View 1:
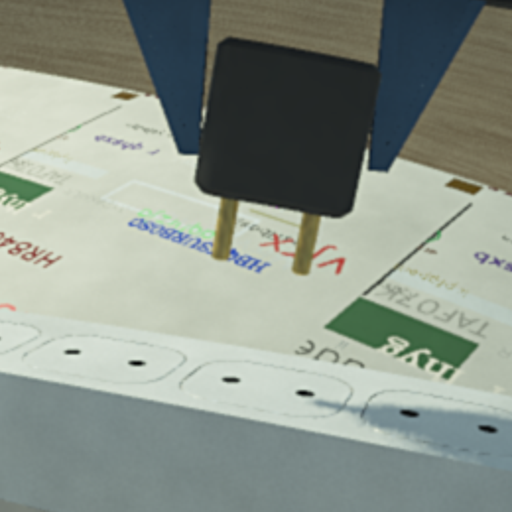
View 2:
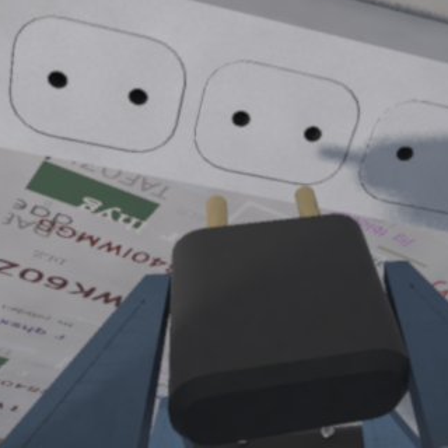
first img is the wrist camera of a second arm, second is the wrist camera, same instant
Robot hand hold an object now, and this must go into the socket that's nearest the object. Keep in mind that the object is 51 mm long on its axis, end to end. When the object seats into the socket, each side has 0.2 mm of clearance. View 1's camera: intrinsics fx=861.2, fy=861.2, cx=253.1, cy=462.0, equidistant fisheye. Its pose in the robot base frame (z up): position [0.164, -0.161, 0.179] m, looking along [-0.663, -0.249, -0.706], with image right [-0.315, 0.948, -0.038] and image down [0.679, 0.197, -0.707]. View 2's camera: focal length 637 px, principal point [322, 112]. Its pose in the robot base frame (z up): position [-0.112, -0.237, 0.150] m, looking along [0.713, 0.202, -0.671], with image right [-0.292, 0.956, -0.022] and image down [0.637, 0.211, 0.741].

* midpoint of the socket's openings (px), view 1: [267, 386]
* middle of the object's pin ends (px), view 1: [260, 266]
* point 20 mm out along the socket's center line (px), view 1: [274, 307]
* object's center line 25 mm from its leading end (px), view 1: [279, 162]
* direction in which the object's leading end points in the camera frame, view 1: [-0.18, 0.87, 0.45]
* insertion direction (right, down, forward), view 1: [-0.08, 0.90, 0.42]
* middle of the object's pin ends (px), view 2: [260, 197]
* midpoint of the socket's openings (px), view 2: [277, 126]
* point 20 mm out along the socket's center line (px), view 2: [279, 168]
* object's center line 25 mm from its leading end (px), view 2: [274, 280]
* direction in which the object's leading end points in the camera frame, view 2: [-0.18, -0.49, 0.85]
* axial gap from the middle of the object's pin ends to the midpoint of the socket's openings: 29.9 mm
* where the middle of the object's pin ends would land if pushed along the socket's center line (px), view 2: [260, 129]
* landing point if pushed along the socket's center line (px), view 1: [250, 386]
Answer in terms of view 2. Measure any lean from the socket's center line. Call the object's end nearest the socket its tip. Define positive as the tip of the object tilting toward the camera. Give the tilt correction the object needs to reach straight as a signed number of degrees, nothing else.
-2
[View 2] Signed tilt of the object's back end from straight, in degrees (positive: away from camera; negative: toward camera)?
+2°
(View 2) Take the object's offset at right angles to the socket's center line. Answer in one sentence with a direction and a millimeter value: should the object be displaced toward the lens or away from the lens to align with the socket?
It should be displaced 0.9 mm toward the lens.
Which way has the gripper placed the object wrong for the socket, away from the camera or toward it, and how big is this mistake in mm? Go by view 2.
Away from the camera, 0.9 mm.
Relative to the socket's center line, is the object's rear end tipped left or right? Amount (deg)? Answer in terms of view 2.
right, 6 degrees
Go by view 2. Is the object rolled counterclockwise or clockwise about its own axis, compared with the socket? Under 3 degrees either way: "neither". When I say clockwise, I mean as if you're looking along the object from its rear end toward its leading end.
counterclockwise
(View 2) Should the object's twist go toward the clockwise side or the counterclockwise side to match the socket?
clockwise
